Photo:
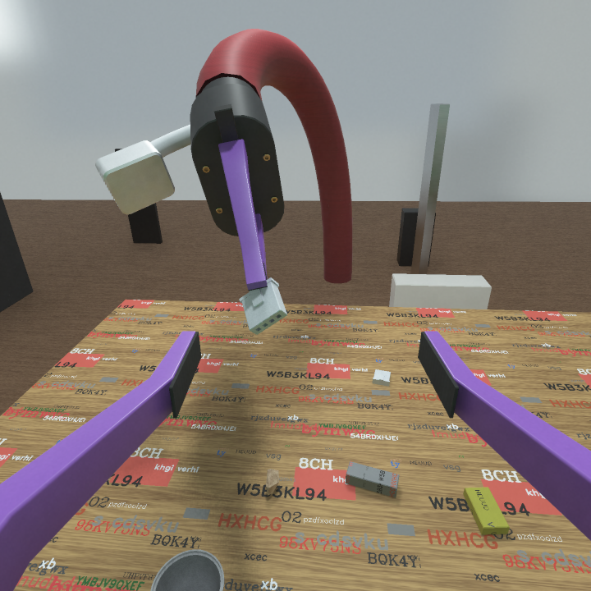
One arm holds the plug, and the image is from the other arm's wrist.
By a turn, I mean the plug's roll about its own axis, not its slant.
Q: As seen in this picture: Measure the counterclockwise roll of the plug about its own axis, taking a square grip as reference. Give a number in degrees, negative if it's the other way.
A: 26
